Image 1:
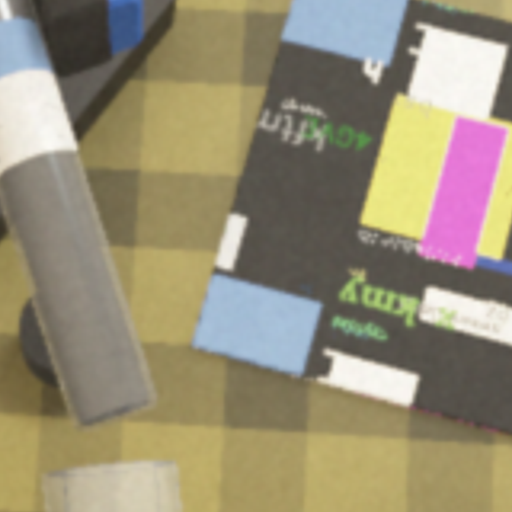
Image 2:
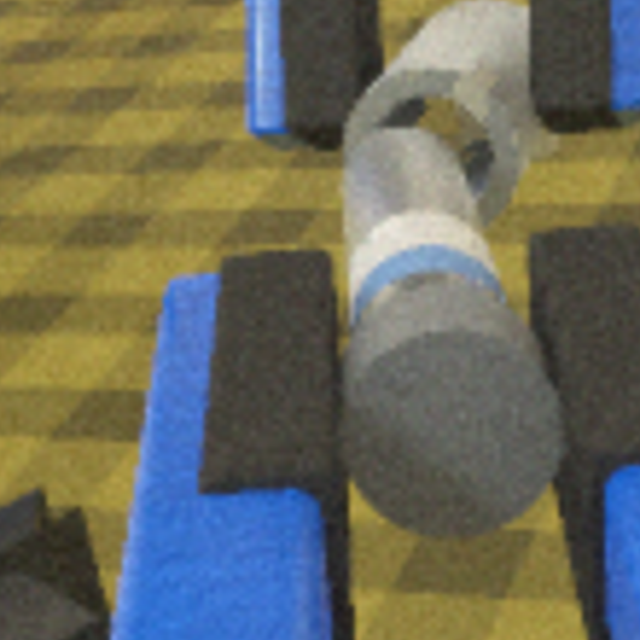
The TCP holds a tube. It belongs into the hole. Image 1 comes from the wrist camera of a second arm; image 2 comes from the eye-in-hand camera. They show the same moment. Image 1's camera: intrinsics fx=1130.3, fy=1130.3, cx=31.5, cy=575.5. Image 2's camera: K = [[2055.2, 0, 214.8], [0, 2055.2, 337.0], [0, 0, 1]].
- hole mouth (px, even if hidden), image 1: x=109, y=468
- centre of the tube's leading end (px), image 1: x=117, y=419
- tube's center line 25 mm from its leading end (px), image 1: x=64, y=257
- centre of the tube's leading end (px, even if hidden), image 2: x=402, y=184
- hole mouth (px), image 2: x=430, y=157
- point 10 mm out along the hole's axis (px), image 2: x=415, y=181
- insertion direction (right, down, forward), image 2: [0.26, -0.33, 0.91]
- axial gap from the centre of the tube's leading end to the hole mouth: 7.1 mm
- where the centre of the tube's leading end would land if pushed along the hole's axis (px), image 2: x=414, y=167
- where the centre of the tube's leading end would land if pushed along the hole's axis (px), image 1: x=122, y=468
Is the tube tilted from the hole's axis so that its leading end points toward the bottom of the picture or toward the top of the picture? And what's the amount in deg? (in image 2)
3° down
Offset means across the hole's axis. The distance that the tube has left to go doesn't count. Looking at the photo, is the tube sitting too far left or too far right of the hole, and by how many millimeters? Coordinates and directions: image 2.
Too far left, 1.8 mm
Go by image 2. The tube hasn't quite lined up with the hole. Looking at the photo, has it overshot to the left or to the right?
It has overshot to the left.
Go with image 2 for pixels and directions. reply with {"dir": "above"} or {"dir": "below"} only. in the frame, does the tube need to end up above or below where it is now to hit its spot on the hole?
{"dir": "above"}
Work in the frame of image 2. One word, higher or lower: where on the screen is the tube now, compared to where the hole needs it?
lower
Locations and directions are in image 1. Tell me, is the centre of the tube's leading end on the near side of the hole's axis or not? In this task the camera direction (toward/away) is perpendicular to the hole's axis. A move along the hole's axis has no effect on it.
no
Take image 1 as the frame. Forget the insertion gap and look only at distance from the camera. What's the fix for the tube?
Move it toward the camera.
